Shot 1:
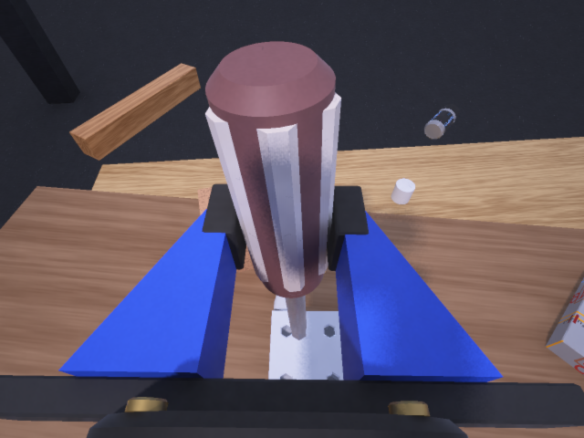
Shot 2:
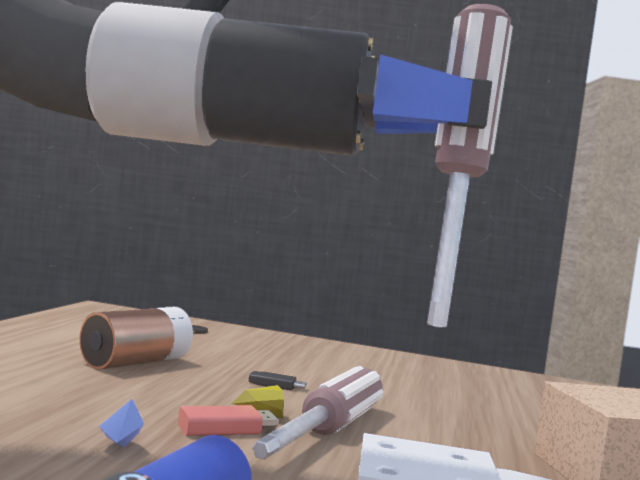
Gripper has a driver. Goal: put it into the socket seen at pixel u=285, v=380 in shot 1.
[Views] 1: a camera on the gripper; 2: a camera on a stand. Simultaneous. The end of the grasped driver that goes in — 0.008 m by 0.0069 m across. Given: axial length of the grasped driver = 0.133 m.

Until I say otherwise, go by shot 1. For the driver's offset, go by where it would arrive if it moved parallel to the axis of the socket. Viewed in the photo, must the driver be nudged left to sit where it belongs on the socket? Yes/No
Yes
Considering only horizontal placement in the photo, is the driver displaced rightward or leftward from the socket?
It's displaced rightward.
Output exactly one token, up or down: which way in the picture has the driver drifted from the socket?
up
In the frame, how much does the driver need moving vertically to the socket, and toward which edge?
13.0 mm, toward the bottom edge
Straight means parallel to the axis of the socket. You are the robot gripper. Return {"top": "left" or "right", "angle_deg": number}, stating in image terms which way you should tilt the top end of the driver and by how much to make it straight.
{"top": "right", "angle_deg": 4}
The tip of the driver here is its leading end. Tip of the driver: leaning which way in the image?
Right
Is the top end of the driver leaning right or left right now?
Left
